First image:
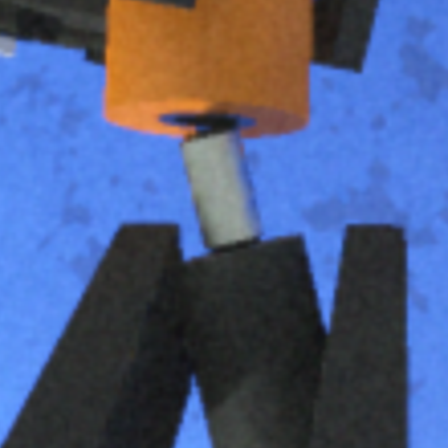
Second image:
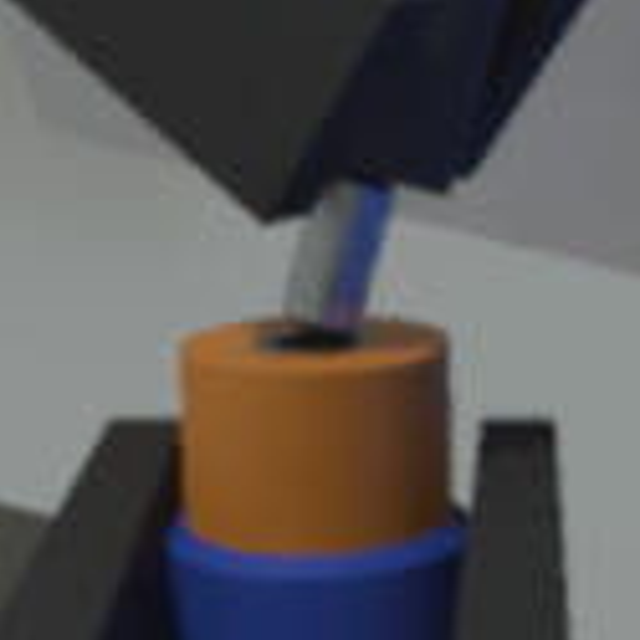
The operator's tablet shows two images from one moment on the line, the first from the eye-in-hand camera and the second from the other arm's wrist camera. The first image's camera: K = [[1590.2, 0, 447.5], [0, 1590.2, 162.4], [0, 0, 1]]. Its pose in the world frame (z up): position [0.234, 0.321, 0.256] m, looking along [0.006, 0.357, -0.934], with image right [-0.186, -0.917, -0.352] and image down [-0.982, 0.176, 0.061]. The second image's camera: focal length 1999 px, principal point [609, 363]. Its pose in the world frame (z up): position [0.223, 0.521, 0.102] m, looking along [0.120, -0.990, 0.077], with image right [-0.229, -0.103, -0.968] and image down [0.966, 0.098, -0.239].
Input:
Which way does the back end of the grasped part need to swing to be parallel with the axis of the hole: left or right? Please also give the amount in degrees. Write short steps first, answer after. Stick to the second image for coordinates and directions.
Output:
Tip at [316, 331]
10 mm back along its center line: [356, 186]
If it were straight, that would be at [311, 181]
The difference has a component of 44.5 px right
At about 15.32 px/mm, that's 44.5 / 15.32 = 2.9 mm
Its back end leans asin(2.9 / 10) = 17° that way, so its tip points left
=> 17 degrees left
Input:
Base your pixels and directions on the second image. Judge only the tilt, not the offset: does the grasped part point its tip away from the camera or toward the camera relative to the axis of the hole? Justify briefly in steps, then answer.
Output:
If it were straight, the grasped part would be seen about 78° from end-on
It's seen about 83° from end-on
Its back end leans 83 - 78 = 5° away from the camera, so its tip points toward the camera
=> toward
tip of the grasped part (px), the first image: [207, 128]
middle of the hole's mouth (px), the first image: [207, 120]
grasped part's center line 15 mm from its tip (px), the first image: [246, 293]
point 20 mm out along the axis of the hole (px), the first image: [198, 347]
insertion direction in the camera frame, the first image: [0.01, -0.99, 0.16]
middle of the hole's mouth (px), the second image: [315, 341]
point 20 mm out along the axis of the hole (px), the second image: [305, 39]
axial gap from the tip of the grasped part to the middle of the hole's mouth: 0.7 mm
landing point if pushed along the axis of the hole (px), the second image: [317, 341]
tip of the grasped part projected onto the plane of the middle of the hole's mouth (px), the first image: [207, 120]
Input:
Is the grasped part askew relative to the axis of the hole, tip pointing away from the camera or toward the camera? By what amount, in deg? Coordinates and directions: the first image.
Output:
9 degrees toward
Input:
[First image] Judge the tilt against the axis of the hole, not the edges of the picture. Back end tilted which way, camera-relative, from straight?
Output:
Away from the camera.
